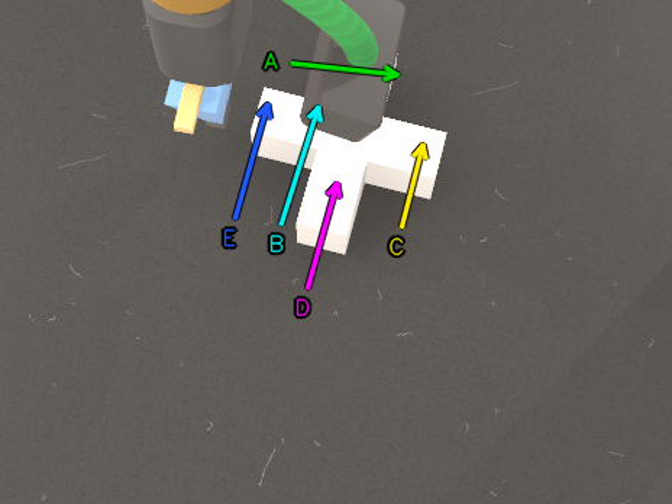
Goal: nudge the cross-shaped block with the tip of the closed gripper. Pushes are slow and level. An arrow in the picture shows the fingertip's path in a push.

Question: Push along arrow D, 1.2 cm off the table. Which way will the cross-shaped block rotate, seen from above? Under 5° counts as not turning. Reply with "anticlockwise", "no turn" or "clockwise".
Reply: no turn
